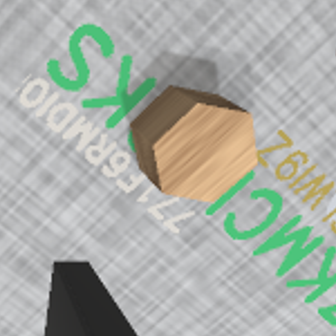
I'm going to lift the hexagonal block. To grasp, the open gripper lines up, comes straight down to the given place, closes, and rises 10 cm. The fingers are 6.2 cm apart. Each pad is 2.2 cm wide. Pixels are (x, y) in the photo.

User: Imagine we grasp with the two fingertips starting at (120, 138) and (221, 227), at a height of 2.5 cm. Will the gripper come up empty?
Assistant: No
